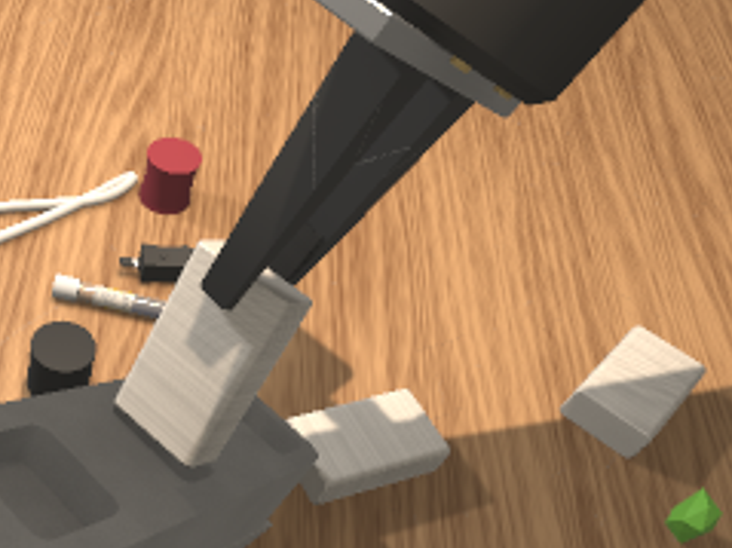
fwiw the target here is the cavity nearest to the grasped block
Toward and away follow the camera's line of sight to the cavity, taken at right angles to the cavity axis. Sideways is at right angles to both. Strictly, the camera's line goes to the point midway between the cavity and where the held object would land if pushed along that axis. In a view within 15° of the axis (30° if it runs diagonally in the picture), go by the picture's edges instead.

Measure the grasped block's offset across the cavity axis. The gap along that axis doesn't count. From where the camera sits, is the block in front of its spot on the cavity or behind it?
in front
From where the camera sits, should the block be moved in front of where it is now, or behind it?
behind
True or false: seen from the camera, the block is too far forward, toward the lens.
True
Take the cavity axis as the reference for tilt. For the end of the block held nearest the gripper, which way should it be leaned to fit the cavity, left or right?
right
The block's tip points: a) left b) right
b
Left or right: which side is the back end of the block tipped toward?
Left
